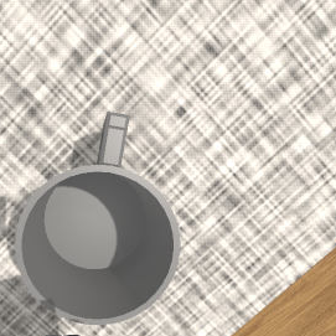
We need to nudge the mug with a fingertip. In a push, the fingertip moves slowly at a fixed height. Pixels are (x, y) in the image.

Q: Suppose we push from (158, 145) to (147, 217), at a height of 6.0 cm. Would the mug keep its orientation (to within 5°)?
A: No
